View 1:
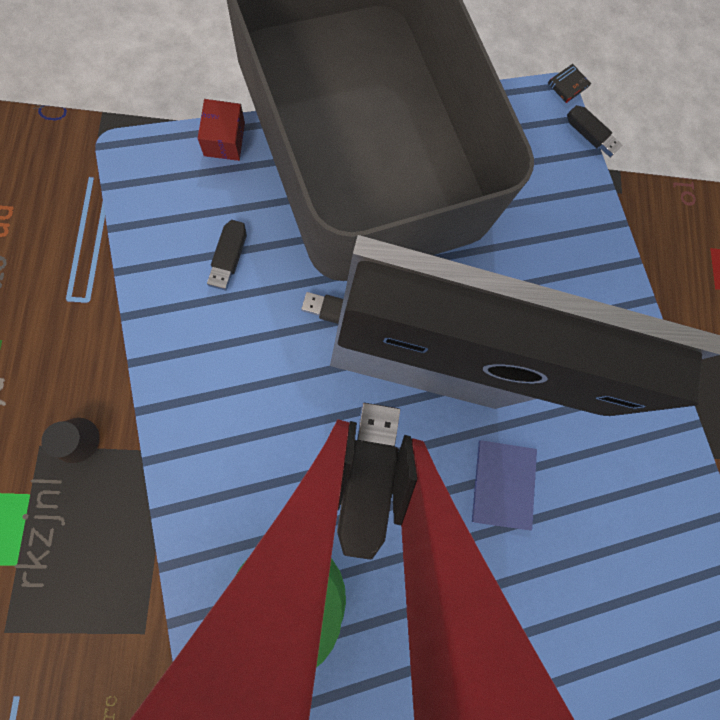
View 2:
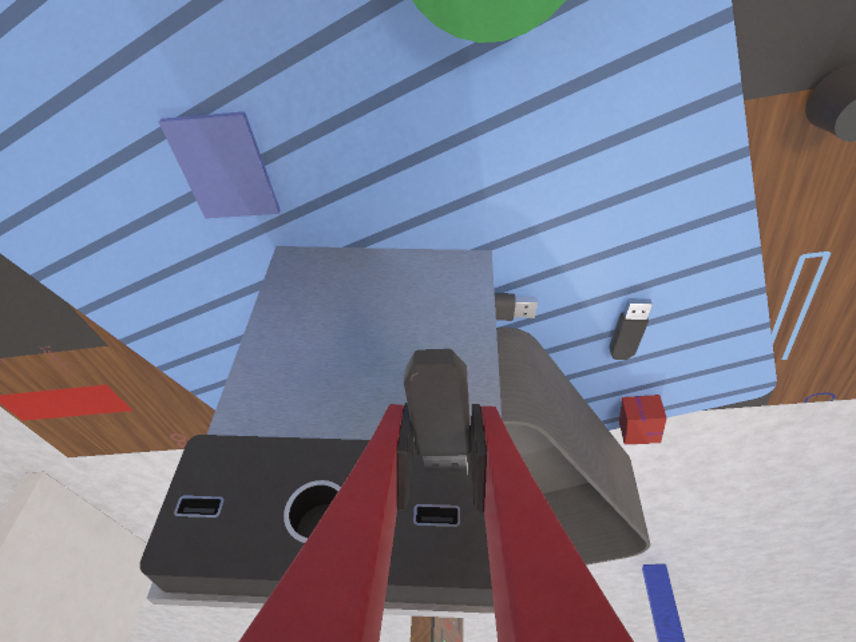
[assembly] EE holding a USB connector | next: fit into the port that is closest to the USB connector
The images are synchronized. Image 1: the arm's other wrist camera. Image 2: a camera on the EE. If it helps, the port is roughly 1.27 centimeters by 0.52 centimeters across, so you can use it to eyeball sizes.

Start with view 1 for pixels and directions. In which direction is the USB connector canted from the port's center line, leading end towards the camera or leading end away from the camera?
towards

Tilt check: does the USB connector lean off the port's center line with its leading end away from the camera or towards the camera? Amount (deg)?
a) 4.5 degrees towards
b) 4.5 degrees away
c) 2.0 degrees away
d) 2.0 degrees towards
a
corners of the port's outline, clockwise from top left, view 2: (416, 506), (457, 507), (457, 524), (415, 522)
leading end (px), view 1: (381, 405)
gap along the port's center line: 20.2 mm
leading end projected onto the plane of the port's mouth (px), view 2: (445, 500)
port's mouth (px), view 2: (437, 515)
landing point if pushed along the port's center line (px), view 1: (395, 346)
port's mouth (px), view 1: (405, 345)

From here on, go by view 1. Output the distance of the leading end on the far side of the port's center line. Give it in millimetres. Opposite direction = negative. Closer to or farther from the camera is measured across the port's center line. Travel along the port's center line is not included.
4.3

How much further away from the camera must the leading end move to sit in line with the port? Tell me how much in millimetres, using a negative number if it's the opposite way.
-4.3
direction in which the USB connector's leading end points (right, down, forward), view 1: [0.16, -0.98, 0.15]
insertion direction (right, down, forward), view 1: [0.24, -0.95, 0.22]
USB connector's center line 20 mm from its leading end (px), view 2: (441, 426)
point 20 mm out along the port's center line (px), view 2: (437, 484)
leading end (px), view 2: (446, 469)

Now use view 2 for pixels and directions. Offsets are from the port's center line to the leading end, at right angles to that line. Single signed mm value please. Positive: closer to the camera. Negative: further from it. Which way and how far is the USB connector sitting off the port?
-4.7

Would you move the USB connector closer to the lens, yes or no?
Yes

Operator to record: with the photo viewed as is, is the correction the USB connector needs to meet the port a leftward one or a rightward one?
Leftward
